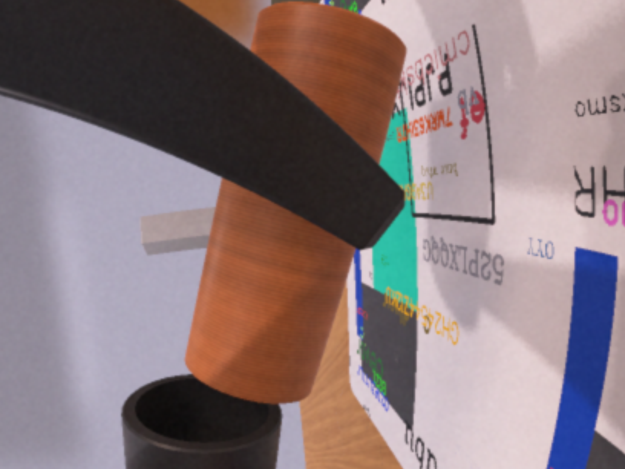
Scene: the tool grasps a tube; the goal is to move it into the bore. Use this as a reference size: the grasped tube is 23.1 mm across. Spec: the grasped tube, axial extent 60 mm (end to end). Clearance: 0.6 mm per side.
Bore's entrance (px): (202, 406)
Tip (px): (249, 370)
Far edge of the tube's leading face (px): (247, 347)
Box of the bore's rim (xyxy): [134, 378, 268, 442]
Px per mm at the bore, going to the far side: 2.6
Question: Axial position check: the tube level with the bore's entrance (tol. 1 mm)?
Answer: No
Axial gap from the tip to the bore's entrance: 7.1 mm
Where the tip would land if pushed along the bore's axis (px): (246, 405)
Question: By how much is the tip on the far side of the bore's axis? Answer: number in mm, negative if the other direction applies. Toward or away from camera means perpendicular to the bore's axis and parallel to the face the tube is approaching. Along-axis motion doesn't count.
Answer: +1.0
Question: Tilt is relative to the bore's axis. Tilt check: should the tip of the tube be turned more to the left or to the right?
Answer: right
